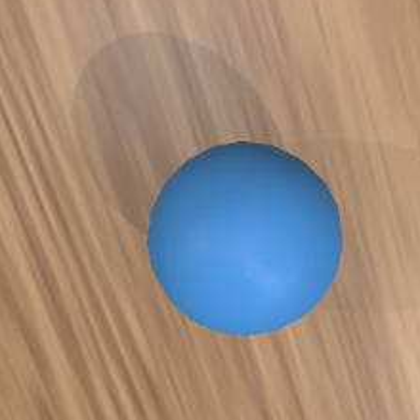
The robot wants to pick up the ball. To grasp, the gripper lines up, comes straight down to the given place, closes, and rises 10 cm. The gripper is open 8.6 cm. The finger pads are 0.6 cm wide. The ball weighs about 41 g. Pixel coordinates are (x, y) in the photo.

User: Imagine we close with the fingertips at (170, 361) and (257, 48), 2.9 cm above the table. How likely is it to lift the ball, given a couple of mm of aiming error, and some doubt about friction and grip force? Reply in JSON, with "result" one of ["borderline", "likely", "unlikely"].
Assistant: {"result": "likely"}
